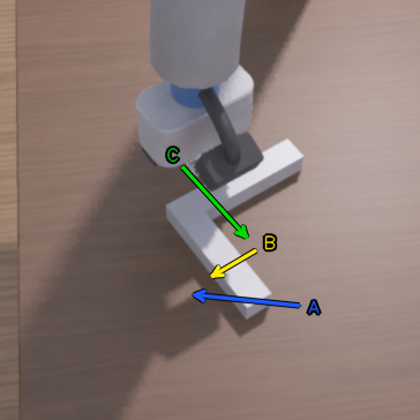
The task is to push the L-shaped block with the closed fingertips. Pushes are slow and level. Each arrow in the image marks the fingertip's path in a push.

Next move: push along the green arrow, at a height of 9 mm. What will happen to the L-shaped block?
It slides along with almost no turn.
